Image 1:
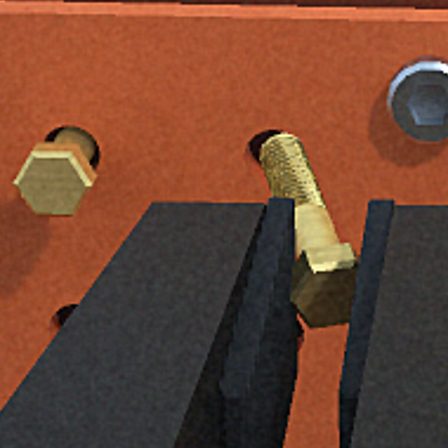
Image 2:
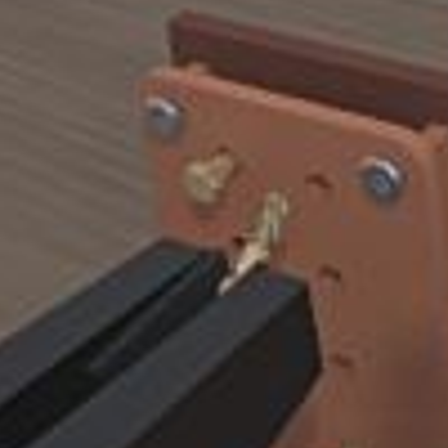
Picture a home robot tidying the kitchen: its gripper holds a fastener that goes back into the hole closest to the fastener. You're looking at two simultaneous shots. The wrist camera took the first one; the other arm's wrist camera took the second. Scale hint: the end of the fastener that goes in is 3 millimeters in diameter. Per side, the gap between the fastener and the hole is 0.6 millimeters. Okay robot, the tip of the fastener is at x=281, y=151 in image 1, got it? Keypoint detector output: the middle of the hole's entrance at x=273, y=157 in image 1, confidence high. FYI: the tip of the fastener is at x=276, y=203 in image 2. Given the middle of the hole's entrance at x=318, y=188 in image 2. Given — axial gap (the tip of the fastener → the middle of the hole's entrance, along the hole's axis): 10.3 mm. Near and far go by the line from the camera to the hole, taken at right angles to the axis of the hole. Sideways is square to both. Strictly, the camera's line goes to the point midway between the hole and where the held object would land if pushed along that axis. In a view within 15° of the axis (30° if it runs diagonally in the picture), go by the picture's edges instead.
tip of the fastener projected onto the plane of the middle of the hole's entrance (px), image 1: x=296, y=99
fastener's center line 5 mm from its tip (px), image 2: x=263, y=234
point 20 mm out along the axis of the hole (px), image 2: x=221, y=273
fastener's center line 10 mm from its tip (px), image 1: x=312, y=239
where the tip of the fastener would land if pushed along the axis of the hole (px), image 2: x=324, y=161

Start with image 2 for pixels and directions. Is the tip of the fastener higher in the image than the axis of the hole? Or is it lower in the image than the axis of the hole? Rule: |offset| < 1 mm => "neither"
higher

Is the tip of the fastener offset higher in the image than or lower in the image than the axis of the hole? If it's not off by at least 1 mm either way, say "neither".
higher

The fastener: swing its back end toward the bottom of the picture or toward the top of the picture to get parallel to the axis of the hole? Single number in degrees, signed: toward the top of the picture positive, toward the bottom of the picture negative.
21

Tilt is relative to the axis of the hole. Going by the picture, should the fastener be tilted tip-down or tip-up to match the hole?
tip-down
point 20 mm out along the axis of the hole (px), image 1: x=238, y=273

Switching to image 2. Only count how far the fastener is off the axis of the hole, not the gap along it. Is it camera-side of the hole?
Yes.

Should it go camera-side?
No.
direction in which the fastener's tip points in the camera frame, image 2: [0.29, -0.54, 0.79]

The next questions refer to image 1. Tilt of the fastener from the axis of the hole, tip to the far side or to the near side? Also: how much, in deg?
7 degrees to the near side

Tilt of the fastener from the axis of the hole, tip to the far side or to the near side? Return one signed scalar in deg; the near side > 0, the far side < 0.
7
